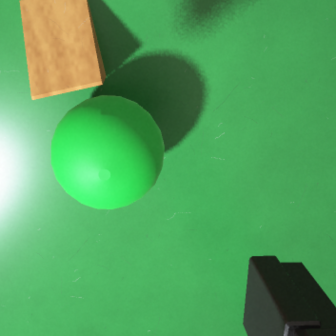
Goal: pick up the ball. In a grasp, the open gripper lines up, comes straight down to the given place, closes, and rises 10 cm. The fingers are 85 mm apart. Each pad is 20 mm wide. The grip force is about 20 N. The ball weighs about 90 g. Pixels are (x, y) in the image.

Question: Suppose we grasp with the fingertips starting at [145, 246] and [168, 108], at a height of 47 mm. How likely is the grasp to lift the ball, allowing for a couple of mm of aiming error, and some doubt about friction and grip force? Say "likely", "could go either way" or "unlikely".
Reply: unlikely
